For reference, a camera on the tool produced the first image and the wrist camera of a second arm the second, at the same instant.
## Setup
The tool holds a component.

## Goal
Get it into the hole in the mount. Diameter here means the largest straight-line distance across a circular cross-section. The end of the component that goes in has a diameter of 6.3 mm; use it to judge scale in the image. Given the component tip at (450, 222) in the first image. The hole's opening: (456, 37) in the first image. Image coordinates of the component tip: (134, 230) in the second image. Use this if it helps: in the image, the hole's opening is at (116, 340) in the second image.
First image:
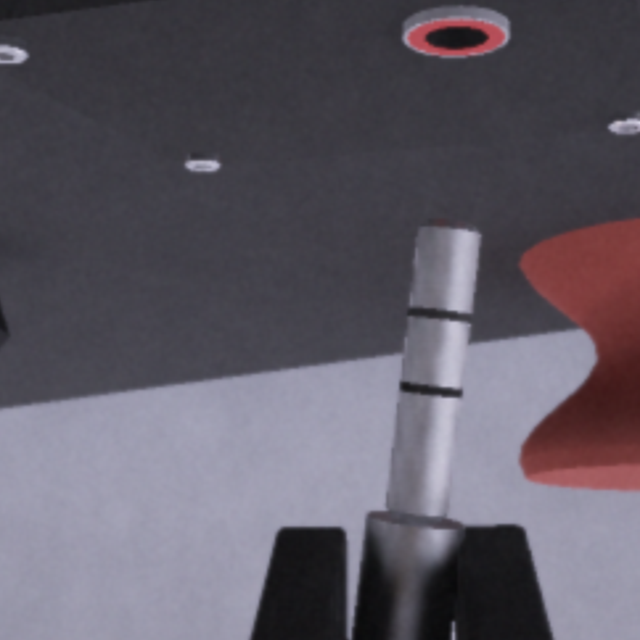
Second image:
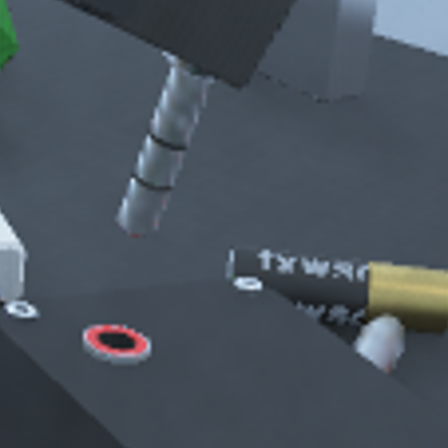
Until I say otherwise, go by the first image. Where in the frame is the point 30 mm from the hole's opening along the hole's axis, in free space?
(460, 320)

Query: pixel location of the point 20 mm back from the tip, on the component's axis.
(427, 419)

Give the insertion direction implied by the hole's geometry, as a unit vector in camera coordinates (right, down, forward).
[-0.01, -0.98, 0.19]

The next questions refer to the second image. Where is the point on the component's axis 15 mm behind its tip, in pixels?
(164, 148)

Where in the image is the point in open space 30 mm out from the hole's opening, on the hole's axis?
(148, 170)

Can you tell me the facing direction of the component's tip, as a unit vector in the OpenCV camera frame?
[-0.25, 0.84, 0.47]

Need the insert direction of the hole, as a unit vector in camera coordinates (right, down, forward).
[-0.11, 0.91, 0.39]

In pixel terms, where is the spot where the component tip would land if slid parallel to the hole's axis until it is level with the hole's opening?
(113, 343)

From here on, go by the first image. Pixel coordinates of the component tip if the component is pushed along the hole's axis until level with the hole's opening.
(448, 34)

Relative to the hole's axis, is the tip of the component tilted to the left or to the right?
Right

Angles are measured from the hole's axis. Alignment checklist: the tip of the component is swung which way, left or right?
right

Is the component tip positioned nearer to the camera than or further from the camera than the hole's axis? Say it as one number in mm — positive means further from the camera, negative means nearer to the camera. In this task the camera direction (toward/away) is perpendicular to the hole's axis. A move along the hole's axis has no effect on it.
-0.9

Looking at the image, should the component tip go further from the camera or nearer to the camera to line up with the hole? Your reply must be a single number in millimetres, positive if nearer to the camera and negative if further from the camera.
-0.9

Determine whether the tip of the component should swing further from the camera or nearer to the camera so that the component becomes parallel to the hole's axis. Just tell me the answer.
Further
